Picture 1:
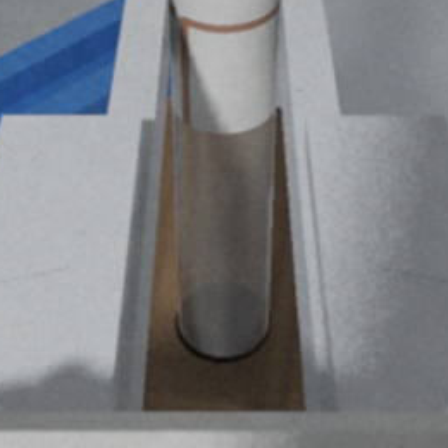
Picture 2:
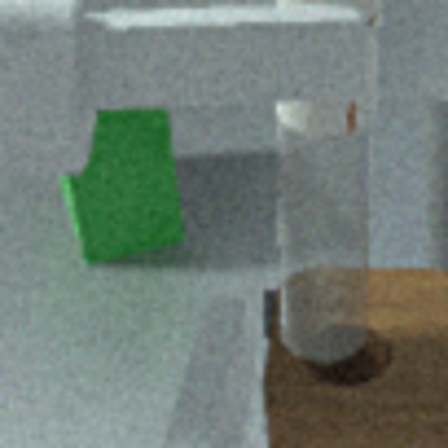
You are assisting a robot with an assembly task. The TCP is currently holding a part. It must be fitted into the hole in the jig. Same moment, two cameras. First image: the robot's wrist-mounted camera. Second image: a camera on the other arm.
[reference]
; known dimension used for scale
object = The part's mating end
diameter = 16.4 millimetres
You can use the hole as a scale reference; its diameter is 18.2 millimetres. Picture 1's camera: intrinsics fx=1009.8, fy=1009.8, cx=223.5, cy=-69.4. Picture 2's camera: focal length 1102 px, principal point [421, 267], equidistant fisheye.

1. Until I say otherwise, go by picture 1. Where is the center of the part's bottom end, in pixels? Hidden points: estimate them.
[224, 322]

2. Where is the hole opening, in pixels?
[222, 321]

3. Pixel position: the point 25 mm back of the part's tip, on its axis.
[224, 221]

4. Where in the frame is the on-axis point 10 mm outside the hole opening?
[222, 285]

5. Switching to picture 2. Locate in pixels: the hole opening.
[347, 354]

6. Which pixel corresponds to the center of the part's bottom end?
[324, 336]

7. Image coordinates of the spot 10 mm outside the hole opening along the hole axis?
[346, 317]

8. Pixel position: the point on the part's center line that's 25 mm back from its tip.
[324, 234]

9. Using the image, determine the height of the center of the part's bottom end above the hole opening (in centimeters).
0.55 cm

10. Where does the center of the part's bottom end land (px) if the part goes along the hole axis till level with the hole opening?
[325, 356]

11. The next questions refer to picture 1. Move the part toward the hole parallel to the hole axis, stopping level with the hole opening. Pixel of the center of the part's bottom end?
[223, 341]

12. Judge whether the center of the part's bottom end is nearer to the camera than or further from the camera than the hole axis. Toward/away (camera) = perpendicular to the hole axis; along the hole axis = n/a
Nearer

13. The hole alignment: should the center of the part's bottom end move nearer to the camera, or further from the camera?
Further

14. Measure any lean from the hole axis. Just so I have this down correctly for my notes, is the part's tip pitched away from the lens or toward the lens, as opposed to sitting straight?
Toward
